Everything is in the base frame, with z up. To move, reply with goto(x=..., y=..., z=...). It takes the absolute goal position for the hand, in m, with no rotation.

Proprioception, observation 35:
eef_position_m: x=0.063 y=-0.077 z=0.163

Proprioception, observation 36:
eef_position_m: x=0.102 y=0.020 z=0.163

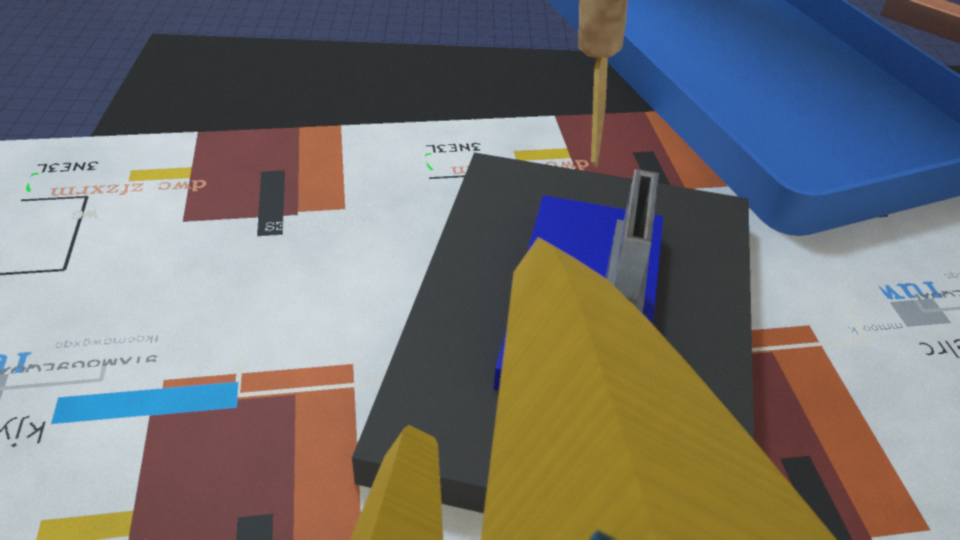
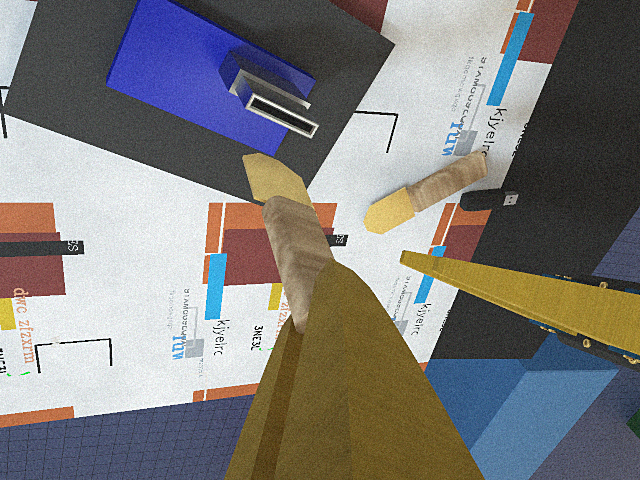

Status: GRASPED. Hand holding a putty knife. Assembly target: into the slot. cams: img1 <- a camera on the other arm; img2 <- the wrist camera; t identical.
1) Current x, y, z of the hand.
x=0.102 y=0.020 z=0.163
